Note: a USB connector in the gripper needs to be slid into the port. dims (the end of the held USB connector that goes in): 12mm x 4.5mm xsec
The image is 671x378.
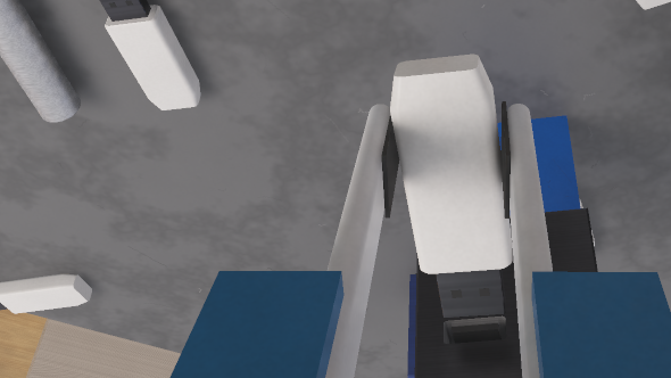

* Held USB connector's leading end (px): (474, 309)
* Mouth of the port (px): (474, 330)
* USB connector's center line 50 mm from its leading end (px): (437, 70)
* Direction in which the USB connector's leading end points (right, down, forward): [0.14, 0.88, 0.46]
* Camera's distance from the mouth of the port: 16.8 cm
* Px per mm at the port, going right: 4.9
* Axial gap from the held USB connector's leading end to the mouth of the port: 9.4 mm
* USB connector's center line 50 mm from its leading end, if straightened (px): (433, 137)
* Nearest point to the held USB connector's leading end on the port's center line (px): (468, 306)
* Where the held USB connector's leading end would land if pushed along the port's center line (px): (480, 332)
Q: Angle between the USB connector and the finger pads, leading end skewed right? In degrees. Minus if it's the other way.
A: 7
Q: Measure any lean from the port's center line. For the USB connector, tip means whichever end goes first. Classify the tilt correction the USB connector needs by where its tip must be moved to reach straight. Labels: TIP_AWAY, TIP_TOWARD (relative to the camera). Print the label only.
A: TIP_AWAY
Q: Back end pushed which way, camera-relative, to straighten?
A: Toward the camera.
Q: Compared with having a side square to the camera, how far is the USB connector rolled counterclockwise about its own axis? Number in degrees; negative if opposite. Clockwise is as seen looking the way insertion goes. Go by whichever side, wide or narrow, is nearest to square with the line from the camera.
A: -8
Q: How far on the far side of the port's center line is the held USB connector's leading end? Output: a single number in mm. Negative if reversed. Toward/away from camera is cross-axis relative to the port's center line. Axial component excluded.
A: -0.9
